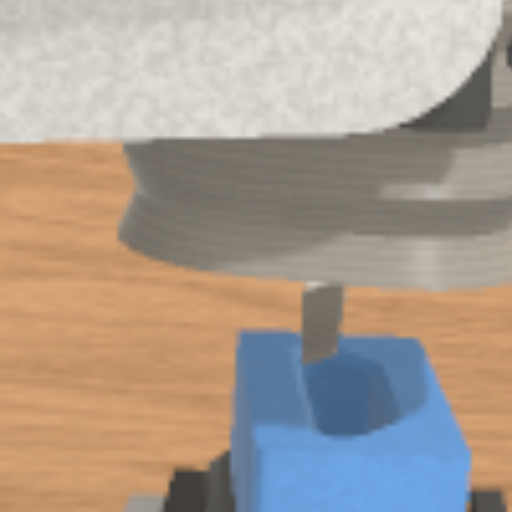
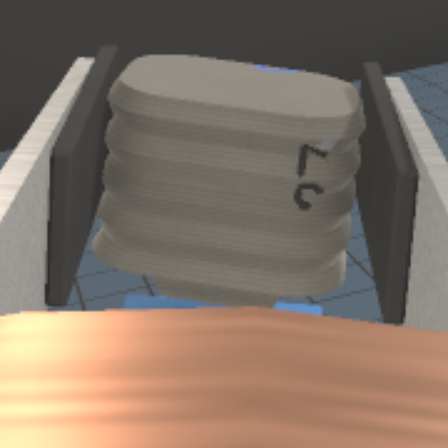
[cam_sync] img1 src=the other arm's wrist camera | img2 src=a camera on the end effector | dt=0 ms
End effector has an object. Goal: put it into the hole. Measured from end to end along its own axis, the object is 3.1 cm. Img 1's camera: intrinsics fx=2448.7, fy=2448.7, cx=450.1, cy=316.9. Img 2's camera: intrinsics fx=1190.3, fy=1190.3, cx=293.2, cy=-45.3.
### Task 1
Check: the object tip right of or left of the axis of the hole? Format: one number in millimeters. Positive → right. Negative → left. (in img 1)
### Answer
-2
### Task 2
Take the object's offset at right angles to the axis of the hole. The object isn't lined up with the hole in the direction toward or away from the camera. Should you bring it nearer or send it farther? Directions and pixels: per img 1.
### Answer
Nearer
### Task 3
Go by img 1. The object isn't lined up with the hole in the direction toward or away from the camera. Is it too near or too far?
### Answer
Too far
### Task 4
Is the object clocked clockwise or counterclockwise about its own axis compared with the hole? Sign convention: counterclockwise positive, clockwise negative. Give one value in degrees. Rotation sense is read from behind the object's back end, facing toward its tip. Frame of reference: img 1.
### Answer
-7
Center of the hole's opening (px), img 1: [345, 388]
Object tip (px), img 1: [323, 330]
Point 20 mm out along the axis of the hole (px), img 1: [368, 67]
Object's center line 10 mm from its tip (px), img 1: [335, 173]
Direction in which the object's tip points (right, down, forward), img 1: [-0.09, 0.96, 0.28]
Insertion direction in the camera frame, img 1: [-0.08, 0.97, 0.23]
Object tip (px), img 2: [215, 301]
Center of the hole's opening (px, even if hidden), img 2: [223, 319]
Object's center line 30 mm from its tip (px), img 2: [241, 88]
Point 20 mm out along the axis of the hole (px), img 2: [232, 180]
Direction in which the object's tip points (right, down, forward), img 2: [-0.12, 0.98, 0.15]
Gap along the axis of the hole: 3 mm
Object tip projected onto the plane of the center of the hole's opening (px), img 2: [214, 324]
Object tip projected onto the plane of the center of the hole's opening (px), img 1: [320, 382]
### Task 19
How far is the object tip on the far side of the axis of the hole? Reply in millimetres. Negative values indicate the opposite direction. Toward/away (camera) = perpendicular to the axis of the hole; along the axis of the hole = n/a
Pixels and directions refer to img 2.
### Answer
-1
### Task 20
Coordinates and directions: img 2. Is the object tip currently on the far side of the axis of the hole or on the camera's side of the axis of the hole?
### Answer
Camera's side
